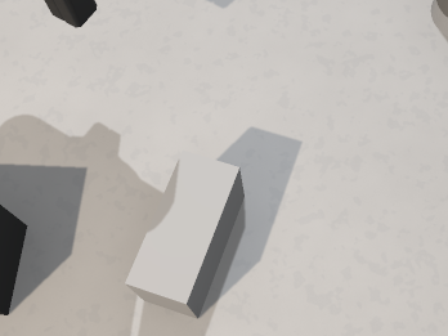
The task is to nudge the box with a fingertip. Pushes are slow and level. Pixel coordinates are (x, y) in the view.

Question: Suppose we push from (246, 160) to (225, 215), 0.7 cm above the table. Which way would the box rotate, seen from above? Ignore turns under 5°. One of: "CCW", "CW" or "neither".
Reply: CW

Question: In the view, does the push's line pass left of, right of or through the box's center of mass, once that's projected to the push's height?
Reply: Right of it
